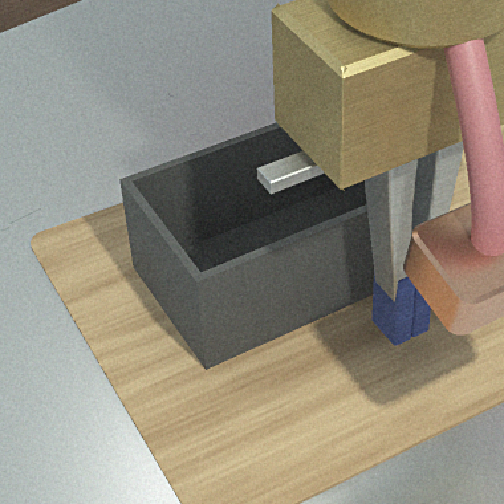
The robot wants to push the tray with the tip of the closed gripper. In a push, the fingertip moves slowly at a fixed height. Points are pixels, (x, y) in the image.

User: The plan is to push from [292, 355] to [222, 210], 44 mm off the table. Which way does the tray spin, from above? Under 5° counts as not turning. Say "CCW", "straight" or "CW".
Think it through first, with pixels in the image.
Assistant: In the image, it goes mostly up.
The center of mass is at [278, 235]. Projected to the push's height, it's at [277, 200].
The push's line passes left of the center of mass.
Pushing up, left of the center of mass, turns it clockwise.
Answer: CW
